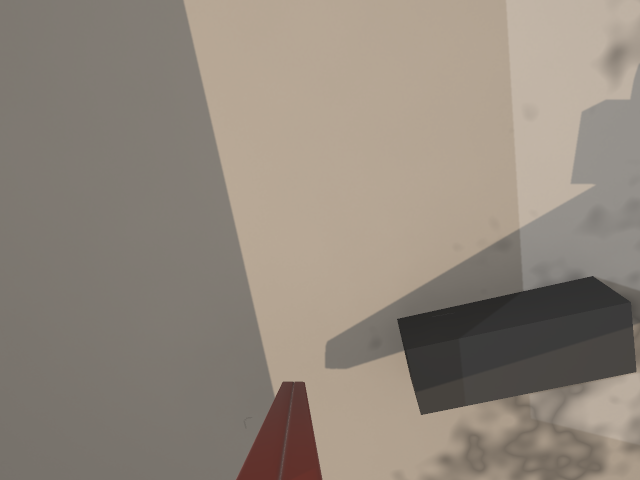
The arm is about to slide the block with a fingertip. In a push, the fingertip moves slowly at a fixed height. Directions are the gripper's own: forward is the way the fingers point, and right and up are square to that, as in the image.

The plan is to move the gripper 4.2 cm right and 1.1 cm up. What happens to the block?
It slides along with almost no turn.
